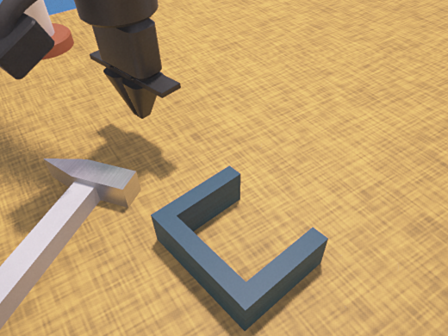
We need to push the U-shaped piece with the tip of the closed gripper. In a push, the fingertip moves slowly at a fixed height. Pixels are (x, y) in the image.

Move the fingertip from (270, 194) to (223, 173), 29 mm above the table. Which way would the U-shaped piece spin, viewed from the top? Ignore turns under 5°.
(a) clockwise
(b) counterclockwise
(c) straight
b
